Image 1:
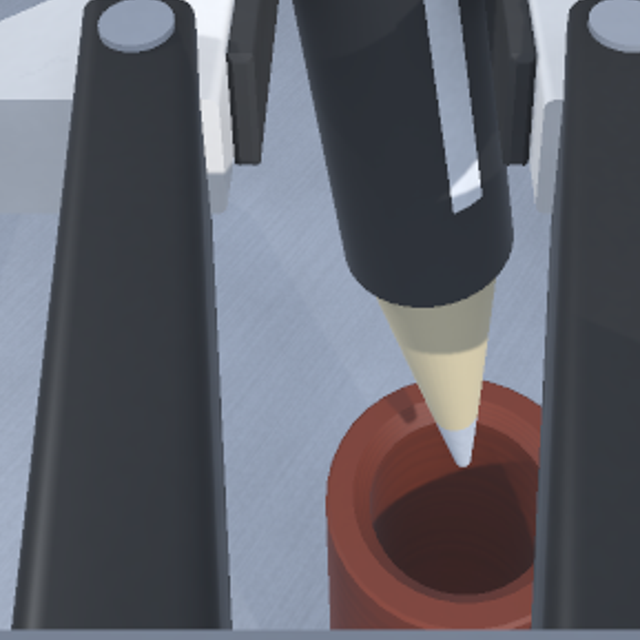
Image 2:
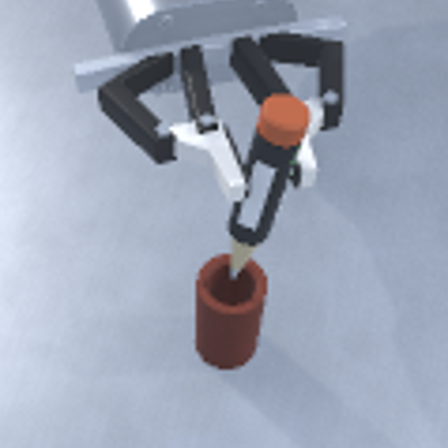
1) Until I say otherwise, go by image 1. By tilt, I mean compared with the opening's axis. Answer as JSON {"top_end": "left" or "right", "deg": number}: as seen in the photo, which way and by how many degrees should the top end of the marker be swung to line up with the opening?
{"top_end": "right", "deg": 7}
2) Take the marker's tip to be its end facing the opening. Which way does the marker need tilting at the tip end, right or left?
Left
